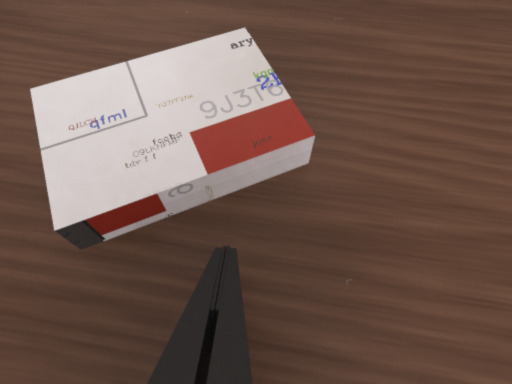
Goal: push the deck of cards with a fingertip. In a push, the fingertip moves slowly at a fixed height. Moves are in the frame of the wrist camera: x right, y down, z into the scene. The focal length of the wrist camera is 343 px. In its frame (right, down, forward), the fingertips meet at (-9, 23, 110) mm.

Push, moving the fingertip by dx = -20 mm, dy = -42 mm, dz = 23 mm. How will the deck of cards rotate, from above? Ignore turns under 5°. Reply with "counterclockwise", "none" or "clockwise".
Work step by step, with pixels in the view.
The push goes from (226, 264) to (179, 143).
In the view, it goes mostly up.
The center of mass is at (171, 126). Projected to the push's height, it's at (169, 120).
The push's line passes through the center of mass.
Pushing up, through the center of mass, slides it with almost no turn.
Answer: none
